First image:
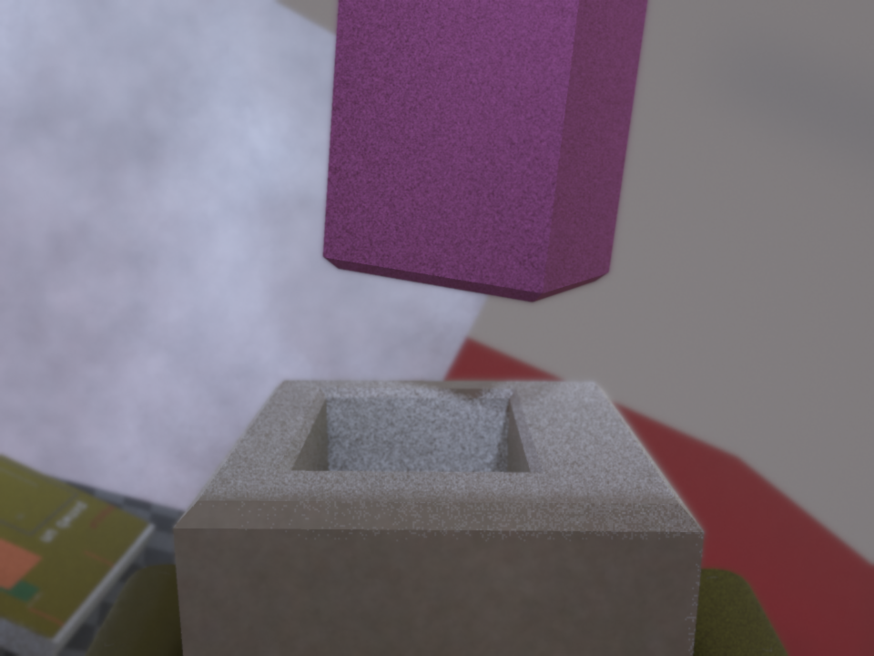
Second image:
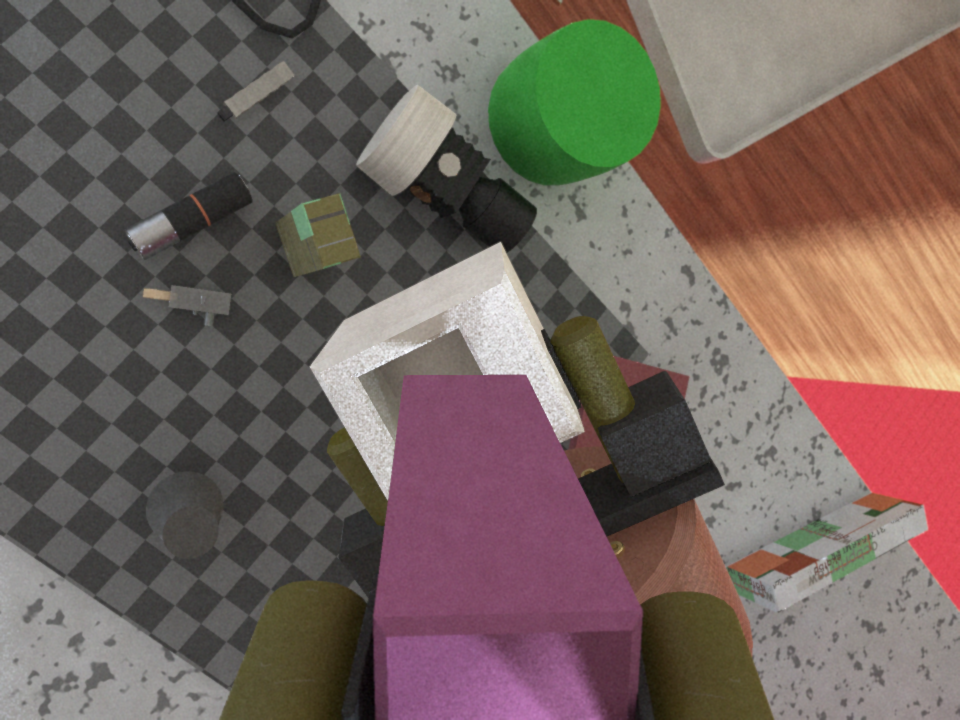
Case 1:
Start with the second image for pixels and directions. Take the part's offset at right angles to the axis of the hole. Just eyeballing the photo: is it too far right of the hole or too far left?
It's too far right.
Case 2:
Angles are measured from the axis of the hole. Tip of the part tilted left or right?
Left
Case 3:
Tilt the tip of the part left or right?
Right
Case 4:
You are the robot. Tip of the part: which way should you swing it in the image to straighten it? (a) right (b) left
a
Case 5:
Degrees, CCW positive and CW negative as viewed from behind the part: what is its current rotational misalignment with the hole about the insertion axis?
-27°
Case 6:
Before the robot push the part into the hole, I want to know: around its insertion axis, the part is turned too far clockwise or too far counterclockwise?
Too far clockwise
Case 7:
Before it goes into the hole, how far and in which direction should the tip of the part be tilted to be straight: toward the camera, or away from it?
4° toward the camera
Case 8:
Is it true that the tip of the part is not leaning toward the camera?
Yes
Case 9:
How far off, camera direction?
1 mm too close to the camera.
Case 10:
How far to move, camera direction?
1 mm away from the camera.
